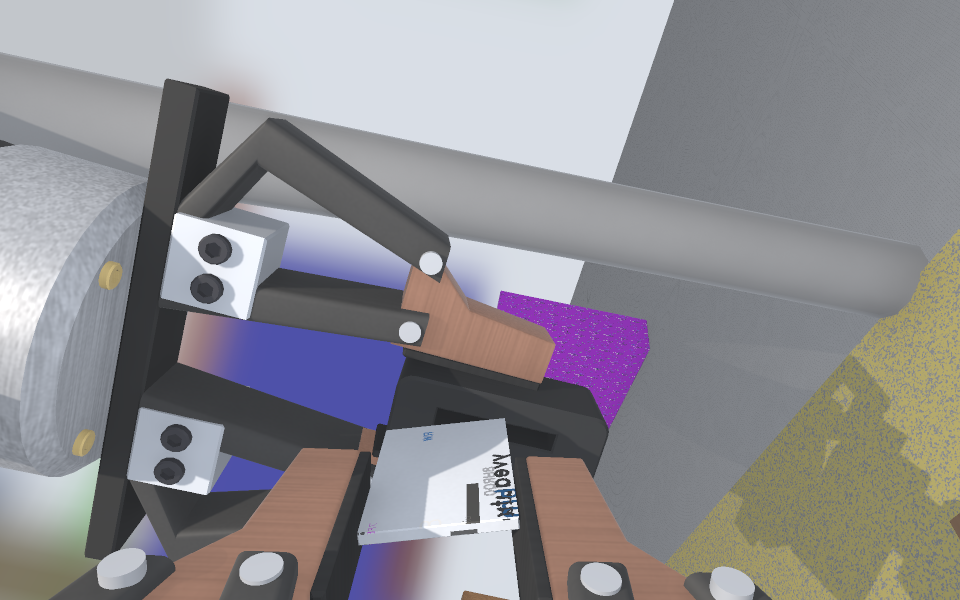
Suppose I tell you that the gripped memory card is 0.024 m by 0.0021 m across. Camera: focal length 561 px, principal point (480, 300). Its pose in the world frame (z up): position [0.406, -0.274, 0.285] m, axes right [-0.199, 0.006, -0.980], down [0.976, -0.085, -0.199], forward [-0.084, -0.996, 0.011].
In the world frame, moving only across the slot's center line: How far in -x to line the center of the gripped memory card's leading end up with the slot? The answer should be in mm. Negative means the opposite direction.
-1
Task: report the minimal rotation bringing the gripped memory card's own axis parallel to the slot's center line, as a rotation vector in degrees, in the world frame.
[1, 0, 0]
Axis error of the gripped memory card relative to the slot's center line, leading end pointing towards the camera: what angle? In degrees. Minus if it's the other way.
0
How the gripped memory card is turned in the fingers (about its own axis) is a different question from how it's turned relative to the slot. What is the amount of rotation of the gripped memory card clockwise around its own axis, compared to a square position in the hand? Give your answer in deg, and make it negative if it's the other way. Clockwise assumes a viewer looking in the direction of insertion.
-9
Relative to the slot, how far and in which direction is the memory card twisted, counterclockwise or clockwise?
It's twisted 20° counterclockwise.
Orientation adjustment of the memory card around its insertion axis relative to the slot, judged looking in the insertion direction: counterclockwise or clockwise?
clockwise
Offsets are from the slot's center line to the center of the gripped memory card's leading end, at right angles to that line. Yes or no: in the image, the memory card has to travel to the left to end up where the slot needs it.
No
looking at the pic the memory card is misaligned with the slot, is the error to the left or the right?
to the left
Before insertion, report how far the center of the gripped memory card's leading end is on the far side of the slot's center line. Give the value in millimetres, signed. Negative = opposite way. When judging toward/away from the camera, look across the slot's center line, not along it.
-3
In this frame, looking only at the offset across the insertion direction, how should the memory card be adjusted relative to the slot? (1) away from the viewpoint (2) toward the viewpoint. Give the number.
1
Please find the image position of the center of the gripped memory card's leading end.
(446, 428)
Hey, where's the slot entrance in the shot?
(495, 430)
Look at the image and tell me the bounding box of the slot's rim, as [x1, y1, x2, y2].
[433, 408, 556, 452]
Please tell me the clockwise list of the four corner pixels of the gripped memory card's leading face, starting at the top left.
(386, 429), (504, 417), (505, 427), (388, 439)
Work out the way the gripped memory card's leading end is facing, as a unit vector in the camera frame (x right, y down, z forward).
[-0.02, -0.25, 0.97]
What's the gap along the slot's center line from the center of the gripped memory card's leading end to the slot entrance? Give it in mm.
4 mm
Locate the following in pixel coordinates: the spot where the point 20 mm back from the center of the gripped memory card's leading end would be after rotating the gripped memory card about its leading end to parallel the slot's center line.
(440, 485)
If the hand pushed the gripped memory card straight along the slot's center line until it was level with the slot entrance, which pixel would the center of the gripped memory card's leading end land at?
(447, 418)
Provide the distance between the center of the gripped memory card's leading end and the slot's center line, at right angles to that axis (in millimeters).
11
